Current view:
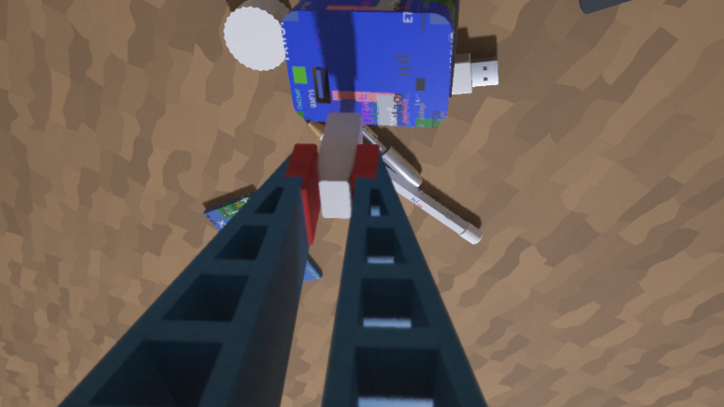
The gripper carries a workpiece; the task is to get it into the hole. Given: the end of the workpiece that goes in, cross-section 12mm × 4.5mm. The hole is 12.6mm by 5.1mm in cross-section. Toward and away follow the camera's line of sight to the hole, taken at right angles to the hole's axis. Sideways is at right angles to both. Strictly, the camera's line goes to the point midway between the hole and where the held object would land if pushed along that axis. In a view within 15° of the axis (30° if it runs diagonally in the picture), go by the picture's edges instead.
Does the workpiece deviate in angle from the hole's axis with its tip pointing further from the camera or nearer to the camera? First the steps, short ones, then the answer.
If it were straight, the workpiece would be seen about 33° from end-on
It's seen about 30° from end-on
Its rear end leans 33 - 30 = 3° nearer to the camera, so its tip points further from the camera
Final answer: further
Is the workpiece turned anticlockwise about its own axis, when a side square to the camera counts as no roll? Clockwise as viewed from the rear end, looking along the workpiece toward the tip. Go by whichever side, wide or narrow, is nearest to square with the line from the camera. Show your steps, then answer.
Across its tip, its midline runs from (342, 115) to (356, 115)
Square to the camera, that would run from (342, 114) to (356, 117)
So it's rolled about 11° anticlockwise
Final answer: yes
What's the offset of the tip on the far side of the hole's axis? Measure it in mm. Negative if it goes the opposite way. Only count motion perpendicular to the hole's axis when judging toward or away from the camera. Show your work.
Tip at (349, 115), hole at (321, 85)
Gap along the axis ≈ 2.4 mm
Pushed straight in, it lands at (351, 112)
Its miss has a component of 10.0 px further from the camera
Scale that way ≈ 2.68 px/mm
Offset = 10.0 / 2.68 = 3.7 mm
Final answer: 3.7
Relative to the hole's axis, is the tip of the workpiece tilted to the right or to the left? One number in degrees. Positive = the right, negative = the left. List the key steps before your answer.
Tip at (349, 115)
30 mm back along its center line: (340, 171)
If it were straight, that would be at (326, 171)
The difference has a component of 12.3 px to the right
At about 3.73 px/mm, that's 12.3 / 3.73 = 3.3 mm
Its rear end leans asin(3.3 / 30) = 6° that way, so its tip points to the left
Final answer: -6
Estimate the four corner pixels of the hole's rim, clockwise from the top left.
(311, 66), (327, 67), (331, 103), (316, 103)
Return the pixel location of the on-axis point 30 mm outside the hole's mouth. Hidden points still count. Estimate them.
(292, 137)
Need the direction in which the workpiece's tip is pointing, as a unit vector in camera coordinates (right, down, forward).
[0.05, -0.59, 0.81]
